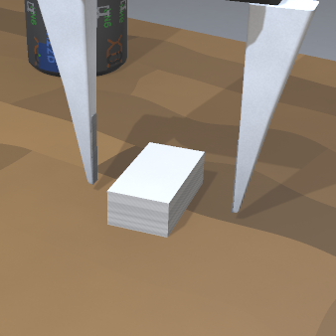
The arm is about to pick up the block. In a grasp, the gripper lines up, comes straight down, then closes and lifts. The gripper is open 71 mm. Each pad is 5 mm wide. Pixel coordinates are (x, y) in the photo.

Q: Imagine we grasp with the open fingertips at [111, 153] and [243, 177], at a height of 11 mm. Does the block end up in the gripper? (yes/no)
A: yes
